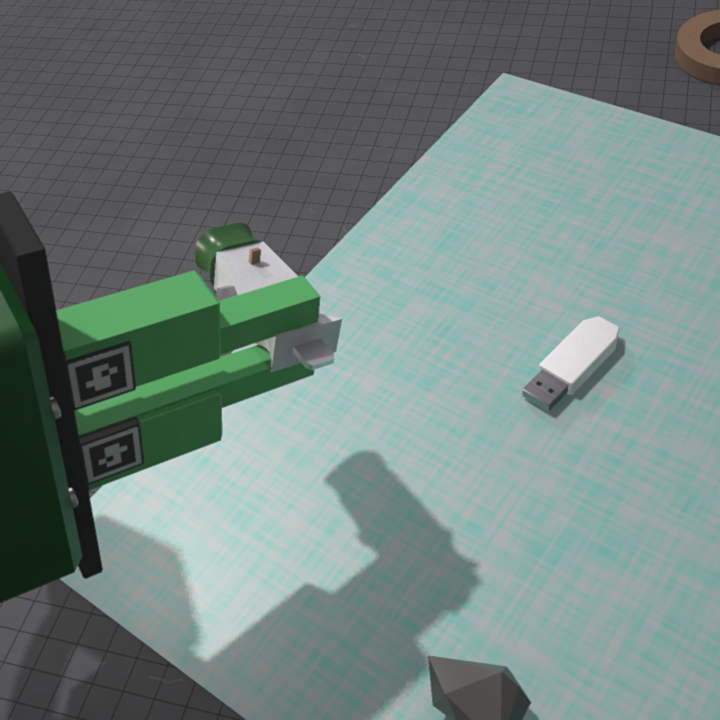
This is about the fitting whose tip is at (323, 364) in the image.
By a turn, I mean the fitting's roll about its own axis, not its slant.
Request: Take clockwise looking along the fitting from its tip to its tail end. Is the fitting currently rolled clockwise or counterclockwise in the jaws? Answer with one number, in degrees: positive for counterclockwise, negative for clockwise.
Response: -4.8
